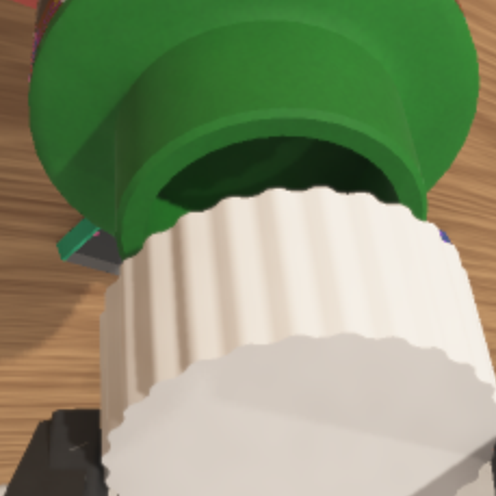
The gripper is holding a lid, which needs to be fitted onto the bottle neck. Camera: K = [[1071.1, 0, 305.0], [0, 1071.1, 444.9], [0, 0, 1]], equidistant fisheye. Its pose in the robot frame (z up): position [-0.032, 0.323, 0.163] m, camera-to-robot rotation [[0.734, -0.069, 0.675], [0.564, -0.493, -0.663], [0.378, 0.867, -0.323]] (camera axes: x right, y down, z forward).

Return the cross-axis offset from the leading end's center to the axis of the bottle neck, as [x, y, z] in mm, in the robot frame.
[0.0, 0.0, 0.0]
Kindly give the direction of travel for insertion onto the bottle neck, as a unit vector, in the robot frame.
[0.32, 0.00, -0.95]
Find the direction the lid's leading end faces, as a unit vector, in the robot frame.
[0.32, 0.00, -0.95]
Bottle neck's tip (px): [273, 232]
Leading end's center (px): [286, 320]
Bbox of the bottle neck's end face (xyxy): [122, 118, 422, 327]
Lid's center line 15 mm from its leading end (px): [300, 419]
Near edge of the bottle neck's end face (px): [257, 119]
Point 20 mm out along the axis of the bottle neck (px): [290, 349]
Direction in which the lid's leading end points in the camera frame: [-0.12, -0.84, 0.52]
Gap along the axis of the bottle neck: 15.4 mm
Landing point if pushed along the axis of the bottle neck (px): [273, 232]
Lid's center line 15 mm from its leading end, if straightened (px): [300, 419]
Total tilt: 0°
